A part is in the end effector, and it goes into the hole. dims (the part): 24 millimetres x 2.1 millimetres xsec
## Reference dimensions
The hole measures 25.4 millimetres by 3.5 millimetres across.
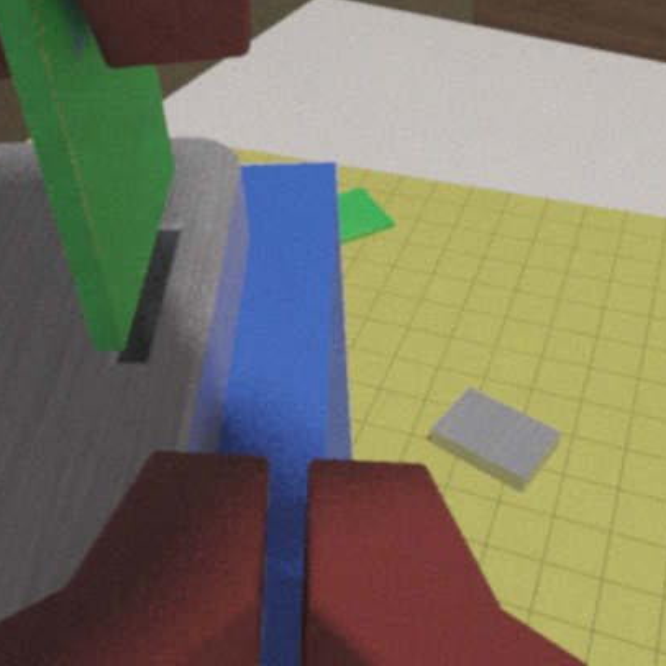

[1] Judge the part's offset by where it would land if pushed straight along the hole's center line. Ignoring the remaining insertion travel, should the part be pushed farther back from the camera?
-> Yes.
